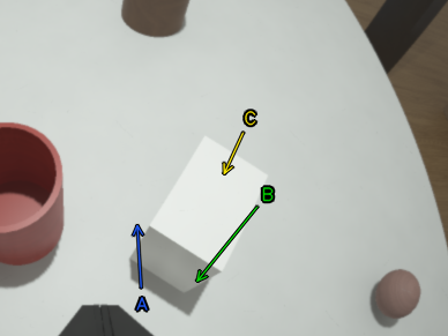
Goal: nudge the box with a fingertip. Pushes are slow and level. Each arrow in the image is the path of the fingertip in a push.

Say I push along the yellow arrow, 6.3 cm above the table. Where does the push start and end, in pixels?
From (243, 132) to (224, 173)

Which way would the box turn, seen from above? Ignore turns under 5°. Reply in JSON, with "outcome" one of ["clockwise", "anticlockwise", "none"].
{"outcome": "none"}
